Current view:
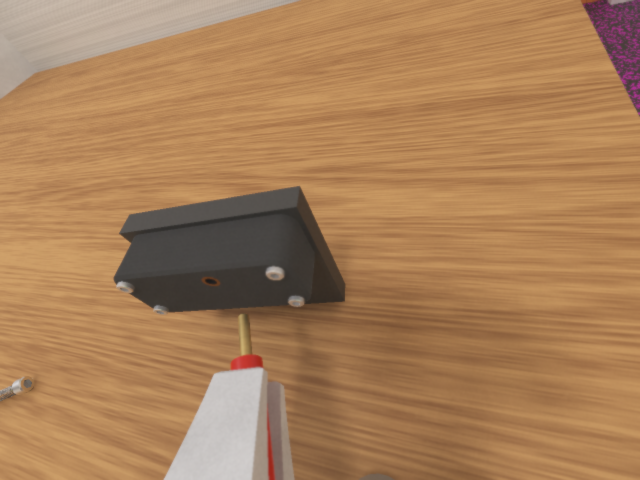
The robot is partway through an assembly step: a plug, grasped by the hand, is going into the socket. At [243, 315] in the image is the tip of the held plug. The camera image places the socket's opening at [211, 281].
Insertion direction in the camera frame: [0.07, -0.80, 0.59]
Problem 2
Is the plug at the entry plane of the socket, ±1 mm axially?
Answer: No
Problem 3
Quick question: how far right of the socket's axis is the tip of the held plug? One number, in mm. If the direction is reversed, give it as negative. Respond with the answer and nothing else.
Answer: 14
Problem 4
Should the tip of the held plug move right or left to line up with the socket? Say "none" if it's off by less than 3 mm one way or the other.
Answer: Left
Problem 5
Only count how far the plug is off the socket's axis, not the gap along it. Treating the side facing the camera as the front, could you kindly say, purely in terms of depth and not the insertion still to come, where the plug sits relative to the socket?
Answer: Behind it
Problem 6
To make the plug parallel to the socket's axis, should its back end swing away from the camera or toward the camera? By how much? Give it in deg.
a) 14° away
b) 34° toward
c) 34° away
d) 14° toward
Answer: a
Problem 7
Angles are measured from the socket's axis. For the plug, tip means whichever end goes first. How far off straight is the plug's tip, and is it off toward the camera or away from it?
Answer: 14°, away from the camera
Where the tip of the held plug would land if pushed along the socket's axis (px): [248, 294]
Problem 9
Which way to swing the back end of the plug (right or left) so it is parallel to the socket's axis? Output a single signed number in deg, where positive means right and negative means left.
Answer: -13
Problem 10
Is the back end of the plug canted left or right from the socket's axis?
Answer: Right
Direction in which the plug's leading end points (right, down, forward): [-0.22, -0.68, 0.70]
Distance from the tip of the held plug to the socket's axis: 15 mm
